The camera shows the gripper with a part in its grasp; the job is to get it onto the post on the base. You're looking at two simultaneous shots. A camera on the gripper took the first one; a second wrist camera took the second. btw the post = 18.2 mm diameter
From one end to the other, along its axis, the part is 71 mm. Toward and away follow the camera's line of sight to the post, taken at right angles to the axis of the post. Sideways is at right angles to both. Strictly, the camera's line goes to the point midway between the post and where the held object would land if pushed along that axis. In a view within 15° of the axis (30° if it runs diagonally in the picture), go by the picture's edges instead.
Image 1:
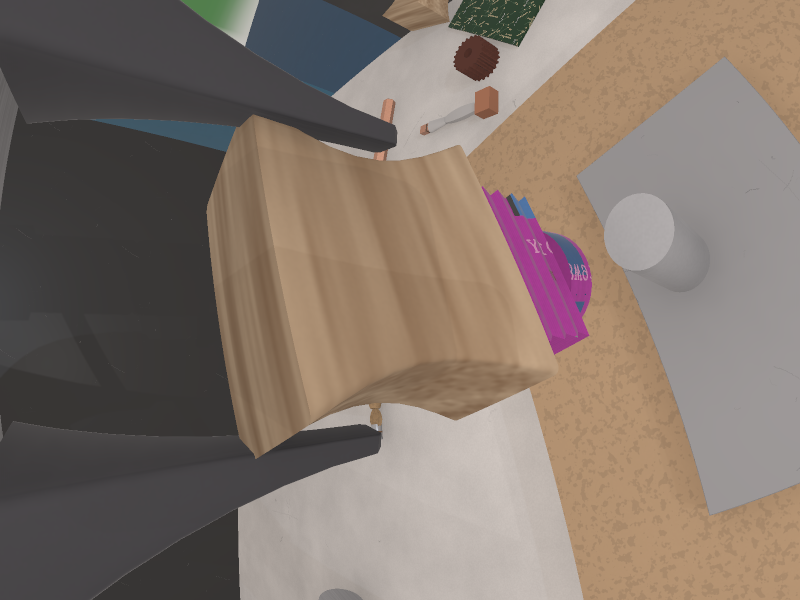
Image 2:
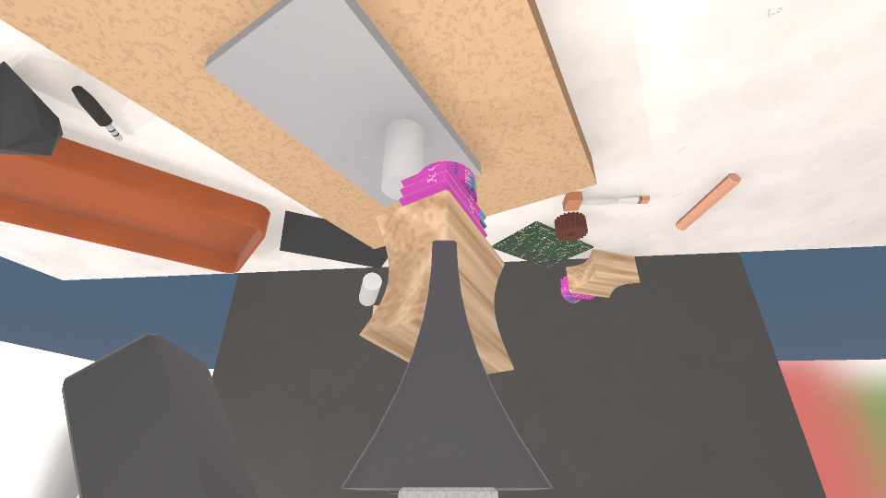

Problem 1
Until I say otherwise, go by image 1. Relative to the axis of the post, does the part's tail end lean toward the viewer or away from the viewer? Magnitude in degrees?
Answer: toward, 3°
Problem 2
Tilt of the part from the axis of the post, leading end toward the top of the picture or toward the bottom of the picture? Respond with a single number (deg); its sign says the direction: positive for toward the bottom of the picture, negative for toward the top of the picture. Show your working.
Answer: Leading end at [548, 284]
50 mm back along its center line: [367, 281]
If it were straight, that would be at [369, 235]
The difference has a component of 41.2 px toward the bottom of the picture
At about 6.07 px/mm, that's 41.2 / 6.07 = 6.8 mm
Its tail end leans asin(6.8 / 50) = 8° that way, so its leading end points toward the top of the picture
So: -8
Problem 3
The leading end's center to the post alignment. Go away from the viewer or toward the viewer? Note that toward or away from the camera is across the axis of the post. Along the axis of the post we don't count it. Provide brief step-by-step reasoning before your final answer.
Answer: Image 1: leading end at [548, 284], post at [638, 231]
Image 2: leading end at [446, 183], post at [401, 189]
Let g be the gap along the axis, d the offset away from image 1's camera, and s the offset downward in image 1
s ≈ 19.7 mm
In image 1 it looks 11.4 mm out along the axis: 0.47 g + 0.87 d - 0.17 s = 11.4
In image 2 it looks -3.6 mm out along the axis: 0.81 g + 0.14 d - 0.57 s = -3.6
Solving: g = 7.2 mm, d = 13.1 mm
So: toward
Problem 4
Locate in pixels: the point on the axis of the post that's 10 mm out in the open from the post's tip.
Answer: [619, 219]
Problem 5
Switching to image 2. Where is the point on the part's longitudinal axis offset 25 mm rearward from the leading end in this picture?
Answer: [445, 232]
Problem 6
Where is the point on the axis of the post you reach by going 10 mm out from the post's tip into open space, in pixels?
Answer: [400, 208]
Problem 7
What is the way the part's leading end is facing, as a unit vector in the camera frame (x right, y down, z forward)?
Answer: [0.01, -0.83, 0.56]
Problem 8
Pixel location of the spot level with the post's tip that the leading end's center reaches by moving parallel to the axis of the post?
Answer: [446, 169]
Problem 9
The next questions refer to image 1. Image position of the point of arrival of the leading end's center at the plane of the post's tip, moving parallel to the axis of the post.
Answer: [563, 288]
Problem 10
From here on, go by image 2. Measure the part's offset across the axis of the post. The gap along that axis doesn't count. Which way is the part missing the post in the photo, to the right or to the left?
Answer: It's missing it to the right.
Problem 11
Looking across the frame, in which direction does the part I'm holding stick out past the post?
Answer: To the right.
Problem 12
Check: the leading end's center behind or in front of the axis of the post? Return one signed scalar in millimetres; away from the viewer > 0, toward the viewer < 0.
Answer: -14.9
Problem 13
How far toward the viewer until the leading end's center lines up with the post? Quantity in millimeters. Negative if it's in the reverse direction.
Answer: -14.9
